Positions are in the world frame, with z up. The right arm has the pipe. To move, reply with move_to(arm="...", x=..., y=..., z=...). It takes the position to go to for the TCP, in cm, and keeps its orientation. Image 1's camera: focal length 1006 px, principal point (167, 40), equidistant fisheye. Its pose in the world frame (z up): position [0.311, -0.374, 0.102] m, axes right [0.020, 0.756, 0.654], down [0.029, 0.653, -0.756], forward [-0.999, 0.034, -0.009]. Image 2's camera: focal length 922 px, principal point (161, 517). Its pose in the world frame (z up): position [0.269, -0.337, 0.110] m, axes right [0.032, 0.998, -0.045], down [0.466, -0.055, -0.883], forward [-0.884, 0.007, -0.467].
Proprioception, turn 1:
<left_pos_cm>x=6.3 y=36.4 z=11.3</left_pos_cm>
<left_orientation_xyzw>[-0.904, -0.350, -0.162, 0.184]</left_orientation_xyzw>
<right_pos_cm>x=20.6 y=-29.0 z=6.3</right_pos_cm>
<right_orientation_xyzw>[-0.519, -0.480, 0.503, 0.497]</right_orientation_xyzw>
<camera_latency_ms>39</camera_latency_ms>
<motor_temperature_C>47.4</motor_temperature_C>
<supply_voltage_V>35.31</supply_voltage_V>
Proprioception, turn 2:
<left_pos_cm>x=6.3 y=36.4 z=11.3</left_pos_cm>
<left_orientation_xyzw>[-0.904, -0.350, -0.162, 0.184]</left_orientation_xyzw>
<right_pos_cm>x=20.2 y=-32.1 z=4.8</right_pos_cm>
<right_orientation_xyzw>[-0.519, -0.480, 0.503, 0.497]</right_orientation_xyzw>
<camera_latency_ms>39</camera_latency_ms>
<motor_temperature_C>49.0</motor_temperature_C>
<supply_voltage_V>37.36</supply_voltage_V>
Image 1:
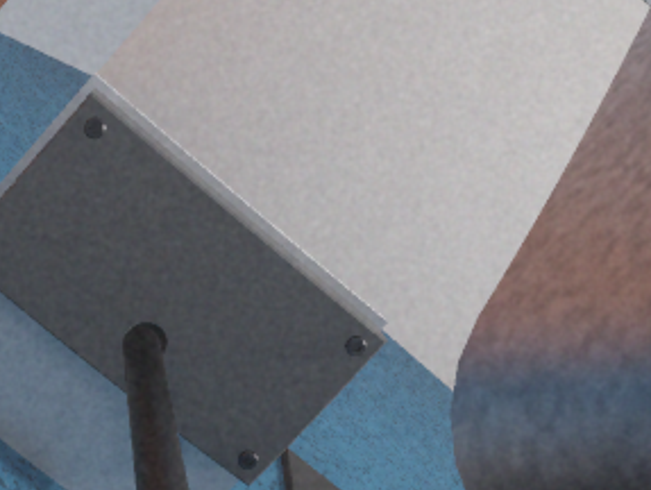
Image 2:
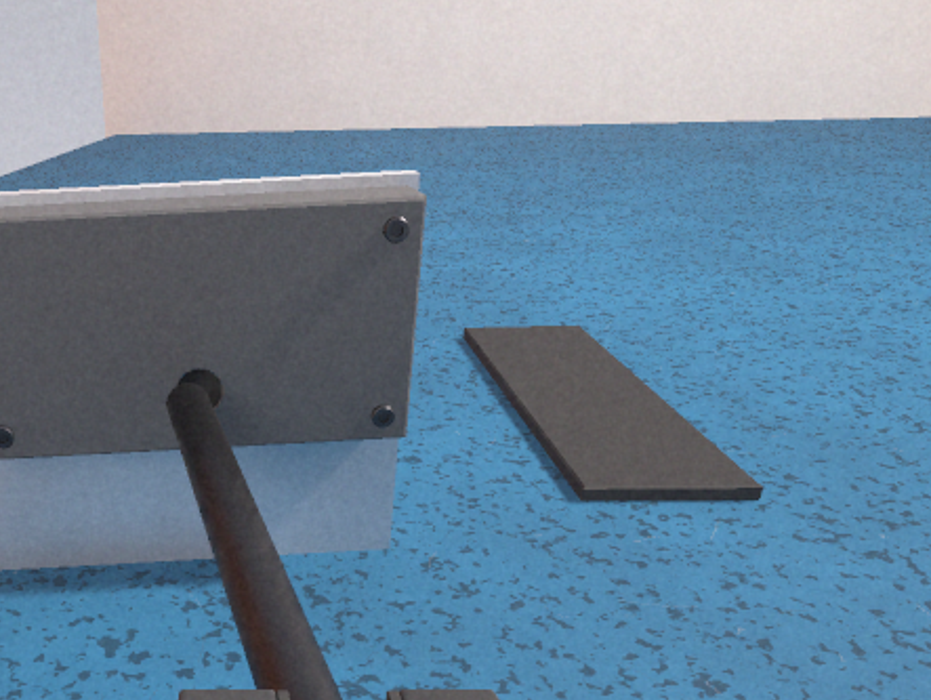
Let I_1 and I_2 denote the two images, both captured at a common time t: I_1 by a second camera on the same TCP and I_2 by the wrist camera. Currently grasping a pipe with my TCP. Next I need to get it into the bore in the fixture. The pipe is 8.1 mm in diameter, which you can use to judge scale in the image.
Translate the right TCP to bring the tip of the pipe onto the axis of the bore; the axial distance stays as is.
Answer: move_to(arm="right", x=20.2, y=-31.8, z=4.6)
